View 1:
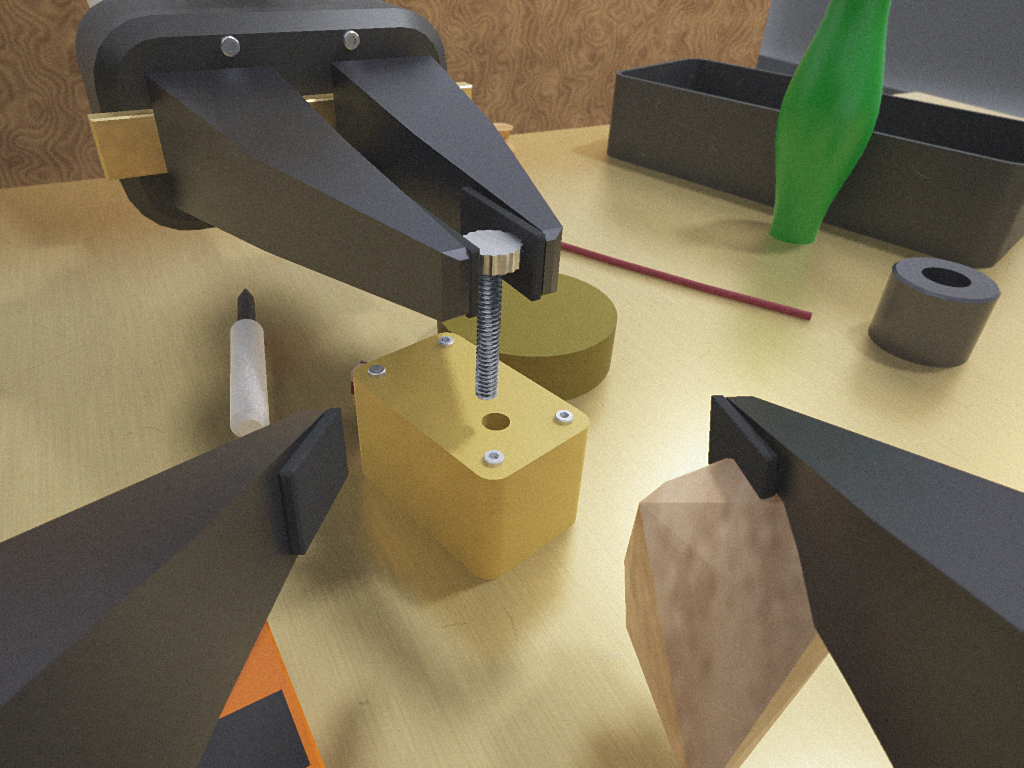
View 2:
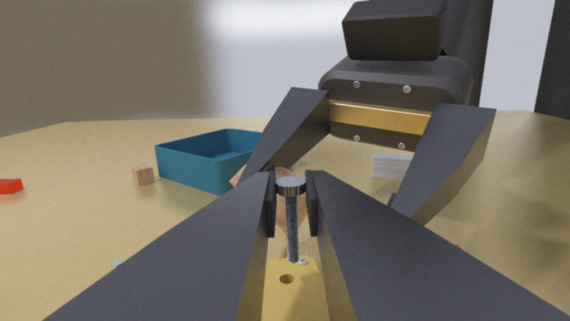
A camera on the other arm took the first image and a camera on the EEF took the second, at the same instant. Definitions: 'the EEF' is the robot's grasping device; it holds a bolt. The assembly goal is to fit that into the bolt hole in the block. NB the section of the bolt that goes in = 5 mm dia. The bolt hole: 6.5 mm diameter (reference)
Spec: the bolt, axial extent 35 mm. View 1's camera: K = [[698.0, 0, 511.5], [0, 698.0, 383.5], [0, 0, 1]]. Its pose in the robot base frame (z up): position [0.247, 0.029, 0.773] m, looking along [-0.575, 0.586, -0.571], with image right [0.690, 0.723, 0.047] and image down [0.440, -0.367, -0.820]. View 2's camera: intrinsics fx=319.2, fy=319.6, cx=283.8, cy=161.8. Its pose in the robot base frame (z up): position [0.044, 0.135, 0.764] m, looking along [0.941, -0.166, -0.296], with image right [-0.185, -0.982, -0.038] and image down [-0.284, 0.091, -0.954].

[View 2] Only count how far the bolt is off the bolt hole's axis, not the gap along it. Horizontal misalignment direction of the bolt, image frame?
right
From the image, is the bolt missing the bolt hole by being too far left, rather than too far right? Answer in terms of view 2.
No
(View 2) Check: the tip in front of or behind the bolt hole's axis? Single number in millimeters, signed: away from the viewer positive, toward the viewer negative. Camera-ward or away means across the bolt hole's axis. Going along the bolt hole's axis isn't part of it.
0.3
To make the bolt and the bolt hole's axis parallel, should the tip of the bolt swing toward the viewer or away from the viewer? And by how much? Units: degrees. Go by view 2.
0.0°
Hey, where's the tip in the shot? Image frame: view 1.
(486, 394)
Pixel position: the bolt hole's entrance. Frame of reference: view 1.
(495, 421)
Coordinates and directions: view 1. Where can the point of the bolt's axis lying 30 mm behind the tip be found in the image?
(490, 267)
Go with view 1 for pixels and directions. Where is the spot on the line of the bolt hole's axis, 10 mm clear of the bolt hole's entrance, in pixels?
(497, 385)
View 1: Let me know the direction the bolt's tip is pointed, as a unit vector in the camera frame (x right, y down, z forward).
[-0.05, 0.82, 0.57]
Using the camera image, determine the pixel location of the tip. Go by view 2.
(293, 260)
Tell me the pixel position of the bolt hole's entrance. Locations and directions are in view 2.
(286, 278)
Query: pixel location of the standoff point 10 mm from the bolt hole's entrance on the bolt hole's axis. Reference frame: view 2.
(286, 258)
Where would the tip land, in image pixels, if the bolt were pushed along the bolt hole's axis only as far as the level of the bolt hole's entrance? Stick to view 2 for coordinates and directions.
(293, 278)
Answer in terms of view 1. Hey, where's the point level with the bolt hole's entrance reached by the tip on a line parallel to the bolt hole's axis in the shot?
(485, 426)
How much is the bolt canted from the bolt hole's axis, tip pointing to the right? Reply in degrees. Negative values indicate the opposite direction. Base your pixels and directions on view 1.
0.0
